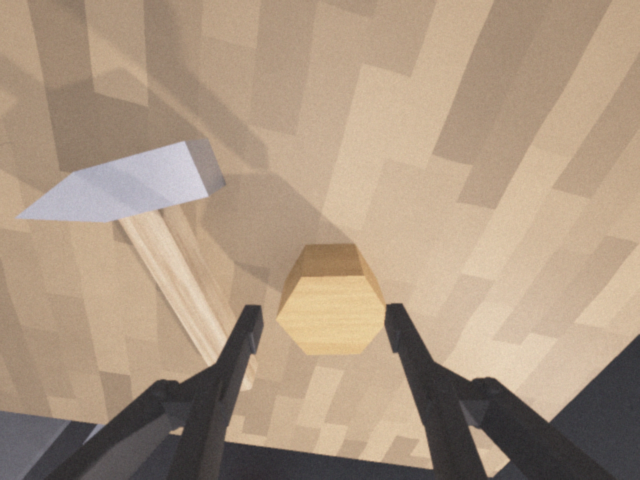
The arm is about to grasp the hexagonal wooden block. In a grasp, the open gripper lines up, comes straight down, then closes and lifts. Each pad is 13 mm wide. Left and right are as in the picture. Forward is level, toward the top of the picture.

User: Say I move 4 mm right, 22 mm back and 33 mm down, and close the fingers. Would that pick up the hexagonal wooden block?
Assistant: No

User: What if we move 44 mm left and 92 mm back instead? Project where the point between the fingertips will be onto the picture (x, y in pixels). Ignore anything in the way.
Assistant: (252, 429)
